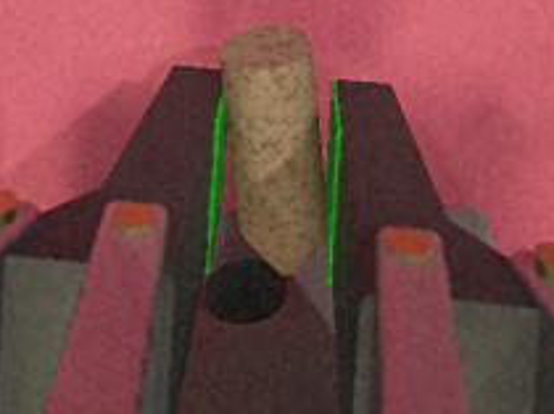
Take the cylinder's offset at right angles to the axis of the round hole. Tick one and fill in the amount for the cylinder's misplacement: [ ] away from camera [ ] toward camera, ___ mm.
Toward camera, 7.1 mm
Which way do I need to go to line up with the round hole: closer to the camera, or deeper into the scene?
Deeper into the scene.
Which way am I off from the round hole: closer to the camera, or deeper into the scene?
Closer to the camera.
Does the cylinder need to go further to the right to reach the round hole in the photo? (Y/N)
N
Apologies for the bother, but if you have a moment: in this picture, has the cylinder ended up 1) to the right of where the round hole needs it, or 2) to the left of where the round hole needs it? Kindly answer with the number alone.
1
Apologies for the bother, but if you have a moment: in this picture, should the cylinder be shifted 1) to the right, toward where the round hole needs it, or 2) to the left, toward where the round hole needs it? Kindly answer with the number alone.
2
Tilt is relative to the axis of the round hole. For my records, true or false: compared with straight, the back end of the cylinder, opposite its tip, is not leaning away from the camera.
True
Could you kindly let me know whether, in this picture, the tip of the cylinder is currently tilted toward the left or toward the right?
The tip is tilted toward the right.
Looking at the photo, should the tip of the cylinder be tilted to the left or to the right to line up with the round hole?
To the left.
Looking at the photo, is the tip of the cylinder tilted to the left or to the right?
To the right.
